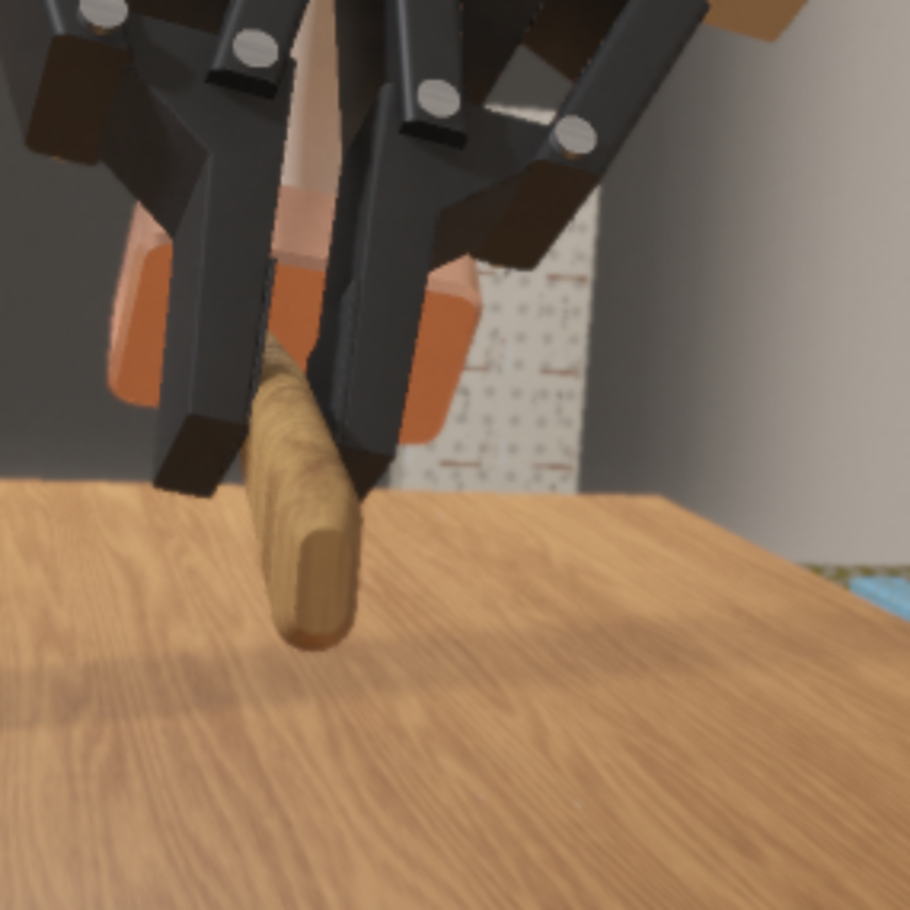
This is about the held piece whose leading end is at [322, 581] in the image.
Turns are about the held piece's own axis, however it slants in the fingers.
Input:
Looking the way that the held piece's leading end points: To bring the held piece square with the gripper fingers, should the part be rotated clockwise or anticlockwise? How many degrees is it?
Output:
Anticlockwise, 10°
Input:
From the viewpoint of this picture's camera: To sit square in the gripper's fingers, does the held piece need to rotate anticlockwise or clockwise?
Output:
Clockwise
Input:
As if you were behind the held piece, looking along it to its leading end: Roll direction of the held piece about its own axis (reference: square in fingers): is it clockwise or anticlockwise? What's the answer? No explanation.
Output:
Clockwise
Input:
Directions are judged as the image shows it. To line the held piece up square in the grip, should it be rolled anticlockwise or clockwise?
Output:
Clockwise
